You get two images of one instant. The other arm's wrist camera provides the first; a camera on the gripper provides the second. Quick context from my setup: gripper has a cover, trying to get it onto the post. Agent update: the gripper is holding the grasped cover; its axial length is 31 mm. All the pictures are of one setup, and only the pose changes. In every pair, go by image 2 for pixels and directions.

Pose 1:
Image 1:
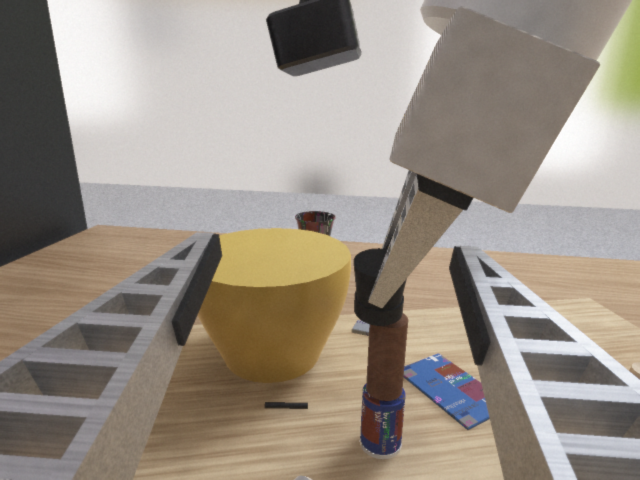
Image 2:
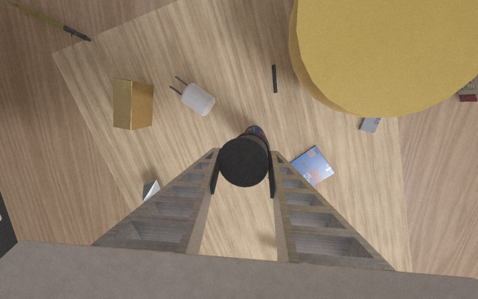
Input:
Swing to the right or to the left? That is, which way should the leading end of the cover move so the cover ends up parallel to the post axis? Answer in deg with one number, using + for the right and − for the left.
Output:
-10
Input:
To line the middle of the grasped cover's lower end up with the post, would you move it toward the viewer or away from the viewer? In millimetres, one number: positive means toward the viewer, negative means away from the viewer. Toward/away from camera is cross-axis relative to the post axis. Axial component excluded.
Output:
-6.6

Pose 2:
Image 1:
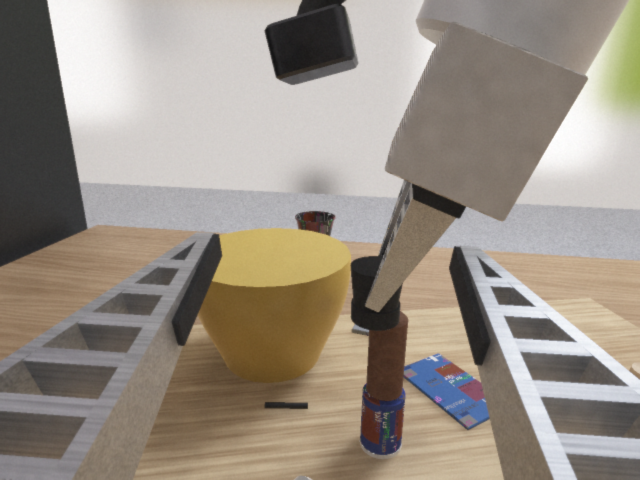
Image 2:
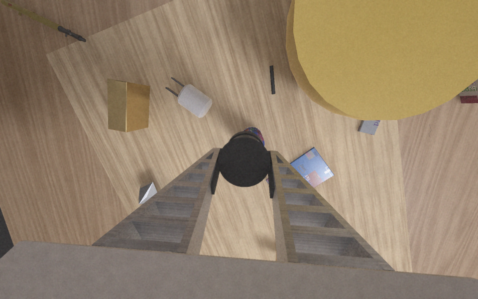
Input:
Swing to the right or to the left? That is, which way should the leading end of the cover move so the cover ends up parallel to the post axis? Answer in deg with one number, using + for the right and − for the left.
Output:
0
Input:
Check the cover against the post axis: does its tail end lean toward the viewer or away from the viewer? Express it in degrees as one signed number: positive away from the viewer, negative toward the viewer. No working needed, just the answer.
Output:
0
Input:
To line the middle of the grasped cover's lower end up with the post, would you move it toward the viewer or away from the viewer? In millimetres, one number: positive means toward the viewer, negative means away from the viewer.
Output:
-7.8

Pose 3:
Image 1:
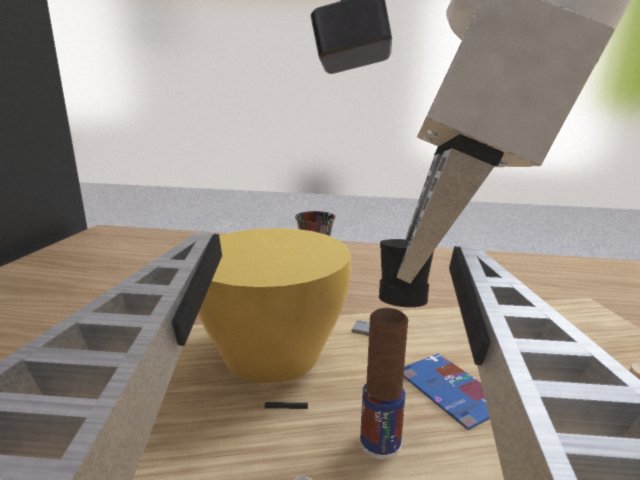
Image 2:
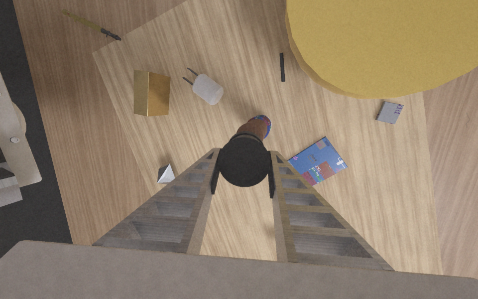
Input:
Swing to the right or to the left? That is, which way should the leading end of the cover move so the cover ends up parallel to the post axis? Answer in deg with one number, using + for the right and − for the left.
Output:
+9
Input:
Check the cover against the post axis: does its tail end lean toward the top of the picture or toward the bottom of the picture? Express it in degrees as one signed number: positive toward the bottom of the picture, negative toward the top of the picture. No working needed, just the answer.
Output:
0
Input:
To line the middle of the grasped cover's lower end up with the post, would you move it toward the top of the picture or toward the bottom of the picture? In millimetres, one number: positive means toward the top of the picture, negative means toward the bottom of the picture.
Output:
+6.9

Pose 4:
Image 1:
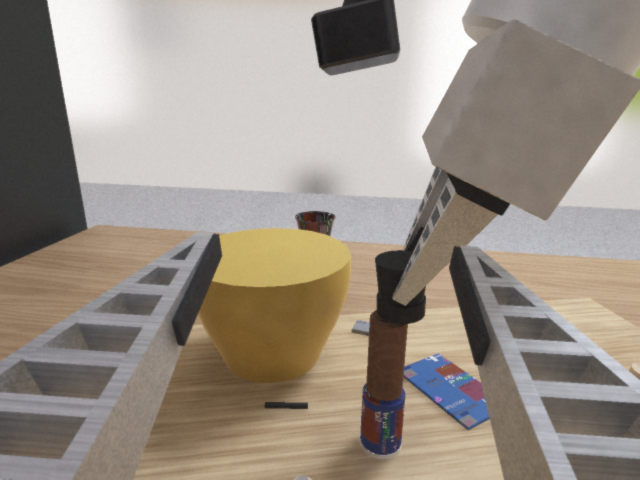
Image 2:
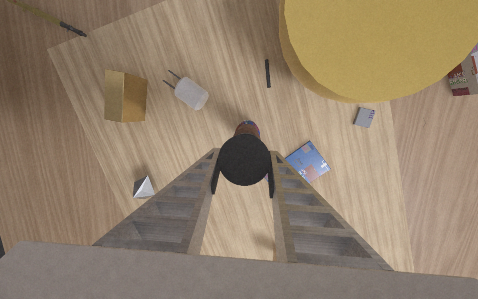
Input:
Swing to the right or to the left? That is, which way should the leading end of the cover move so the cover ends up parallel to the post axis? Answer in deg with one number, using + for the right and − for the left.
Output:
-1
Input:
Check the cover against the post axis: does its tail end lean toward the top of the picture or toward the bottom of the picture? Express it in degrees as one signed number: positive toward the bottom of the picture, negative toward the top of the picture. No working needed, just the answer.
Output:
-2
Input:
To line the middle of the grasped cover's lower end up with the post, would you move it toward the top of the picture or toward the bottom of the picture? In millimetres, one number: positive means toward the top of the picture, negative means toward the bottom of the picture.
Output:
+6.1

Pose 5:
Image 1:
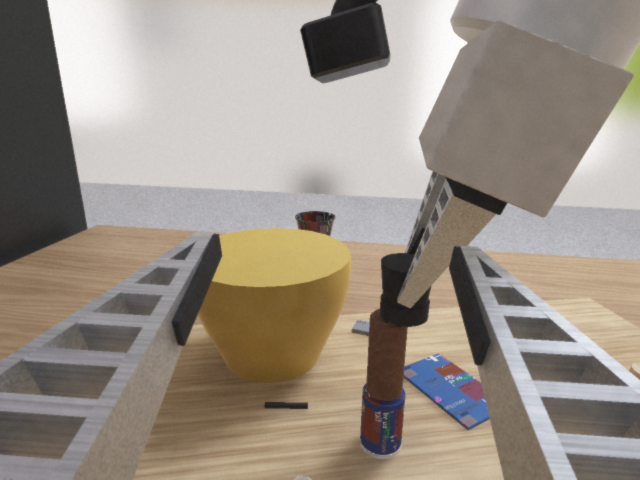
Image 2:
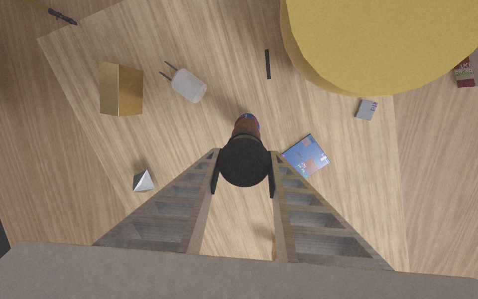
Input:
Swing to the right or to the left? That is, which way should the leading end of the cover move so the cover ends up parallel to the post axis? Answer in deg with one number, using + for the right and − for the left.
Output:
+1
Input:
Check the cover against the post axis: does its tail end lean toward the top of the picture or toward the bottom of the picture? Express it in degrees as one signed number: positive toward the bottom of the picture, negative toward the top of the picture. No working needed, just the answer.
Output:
0
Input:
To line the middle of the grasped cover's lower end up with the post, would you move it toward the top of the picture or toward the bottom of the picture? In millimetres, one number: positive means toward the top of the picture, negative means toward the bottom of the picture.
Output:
+7.9

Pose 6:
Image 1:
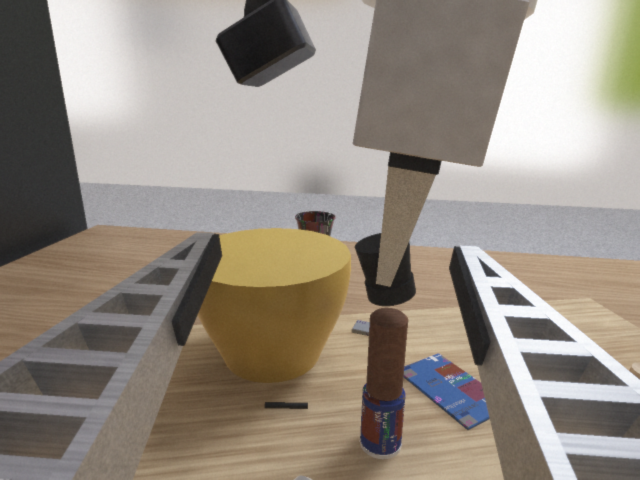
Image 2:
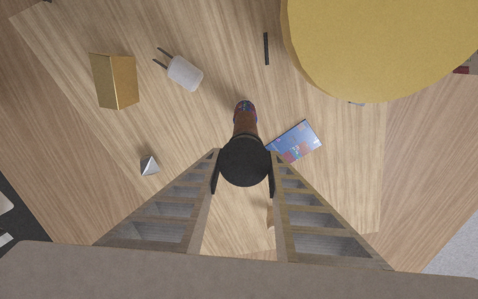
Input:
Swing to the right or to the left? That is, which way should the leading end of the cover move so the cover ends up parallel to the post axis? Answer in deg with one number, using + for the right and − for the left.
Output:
-2
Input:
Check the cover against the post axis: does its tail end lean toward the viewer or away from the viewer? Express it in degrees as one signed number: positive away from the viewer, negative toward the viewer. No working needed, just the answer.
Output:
-13
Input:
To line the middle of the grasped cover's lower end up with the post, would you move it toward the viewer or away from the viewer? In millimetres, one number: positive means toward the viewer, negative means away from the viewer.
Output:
+0.7
